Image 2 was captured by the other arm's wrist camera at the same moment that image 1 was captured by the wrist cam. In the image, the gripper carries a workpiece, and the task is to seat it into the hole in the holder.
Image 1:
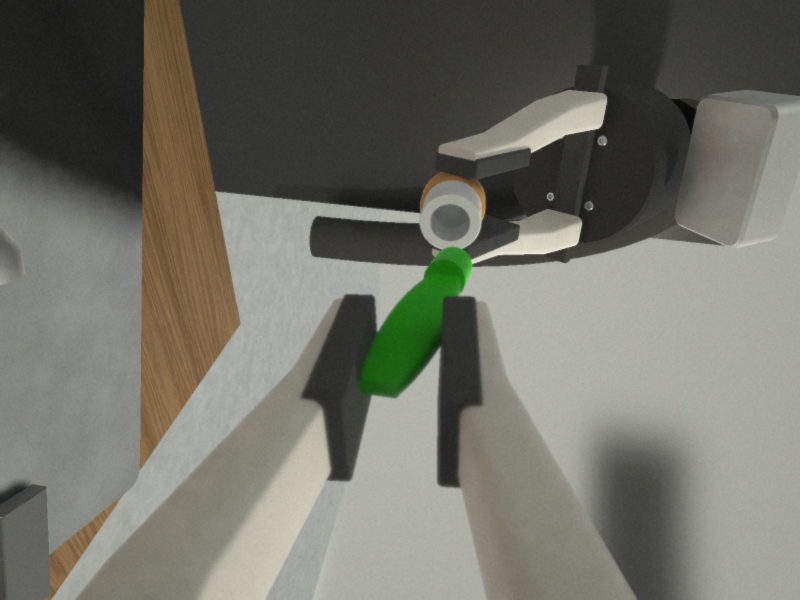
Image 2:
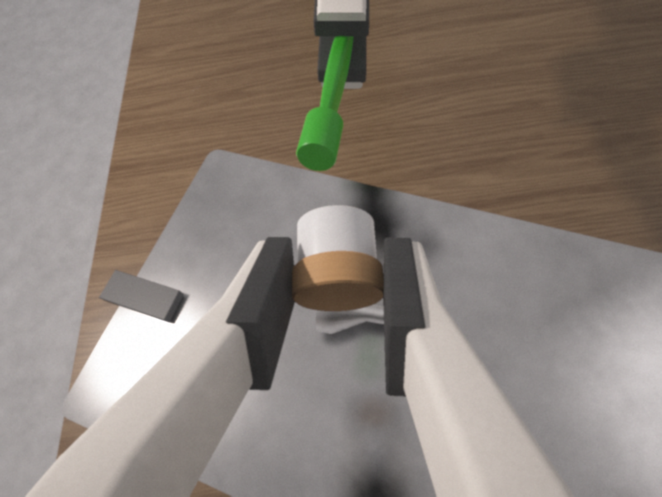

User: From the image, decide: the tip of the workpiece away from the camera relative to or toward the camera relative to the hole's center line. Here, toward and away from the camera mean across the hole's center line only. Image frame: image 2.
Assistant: Toward
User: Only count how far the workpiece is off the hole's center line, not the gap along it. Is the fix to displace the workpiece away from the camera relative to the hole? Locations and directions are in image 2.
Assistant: Yes
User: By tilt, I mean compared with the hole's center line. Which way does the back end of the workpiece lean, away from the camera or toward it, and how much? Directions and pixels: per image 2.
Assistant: Away from the camera, 7 degrees.
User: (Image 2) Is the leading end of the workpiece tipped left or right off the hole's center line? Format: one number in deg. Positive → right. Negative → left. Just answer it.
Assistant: -11
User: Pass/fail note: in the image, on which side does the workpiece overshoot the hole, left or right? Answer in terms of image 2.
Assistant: Left
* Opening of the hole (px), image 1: [450, 223]
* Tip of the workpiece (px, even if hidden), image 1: [453, 265]
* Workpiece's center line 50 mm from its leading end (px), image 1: [420, 319]
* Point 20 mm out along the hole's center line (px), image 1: [446, 246]
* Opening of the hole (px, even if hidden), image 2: [335, 224]
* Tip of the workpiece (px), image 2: [315, 157]
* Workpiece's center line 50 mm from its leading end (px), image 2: [338, 64]
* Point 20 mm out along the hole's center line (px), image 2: [332, 171]
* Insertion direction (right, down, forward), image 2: [0.04, 0.90, -0.43]
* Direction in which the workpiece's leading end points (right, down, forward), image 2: [-0.16, 0.84, -0.52]
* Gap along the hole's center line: 23.7 mm
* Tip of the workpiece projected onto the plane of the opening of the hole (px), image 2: [317, 221]
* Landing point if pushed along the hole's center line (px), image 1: [456, 236]
